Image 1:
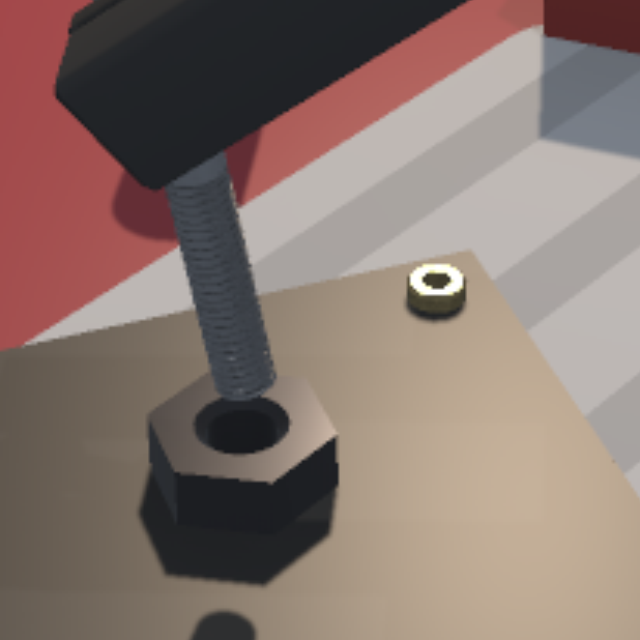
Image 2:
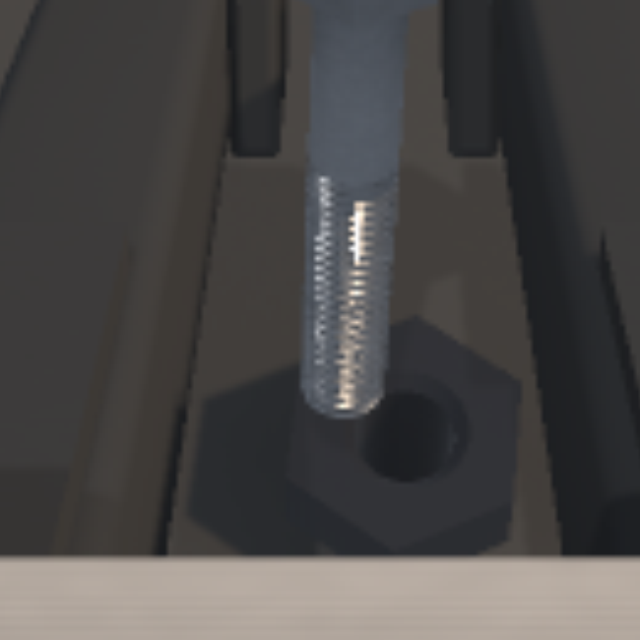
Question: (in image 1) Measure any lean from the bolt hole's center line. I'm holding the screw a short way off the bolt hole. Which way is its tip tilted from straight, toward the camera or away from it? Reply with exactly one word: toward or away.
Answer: toward
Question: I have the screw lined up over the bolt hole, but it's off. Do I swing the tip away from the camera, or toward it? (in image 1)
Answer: Away from the camera.
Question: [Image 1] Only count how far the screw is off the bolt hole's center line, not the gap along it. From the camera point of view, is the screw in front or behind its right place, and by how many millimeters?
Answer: In front, 4.0 mm
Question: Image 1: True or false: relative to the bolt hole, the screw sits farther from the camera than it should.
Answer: False
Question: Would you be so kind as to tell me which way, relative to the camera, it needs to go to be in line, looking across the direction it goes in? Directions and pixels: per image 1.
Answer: Away from the camera
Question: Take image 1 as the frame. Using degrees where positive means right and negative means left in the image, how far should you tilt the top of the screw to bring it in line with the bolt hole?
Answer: 9.2°
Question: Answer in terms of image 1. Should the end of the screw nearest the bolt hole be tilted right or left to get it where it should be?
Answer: left
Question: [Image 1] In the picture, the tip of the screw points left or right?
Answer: right
